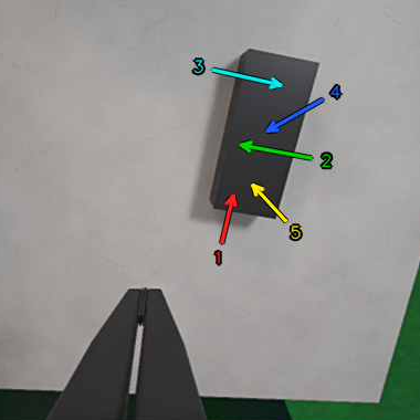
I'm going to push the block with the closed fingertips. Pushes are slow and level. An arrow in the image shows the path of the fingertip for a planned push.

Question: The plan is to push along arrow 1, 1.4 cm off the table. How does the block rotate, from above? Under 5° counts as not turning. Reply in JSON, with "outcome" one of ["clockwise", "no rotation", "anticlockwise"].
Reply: {"outcome": "no rotation"}
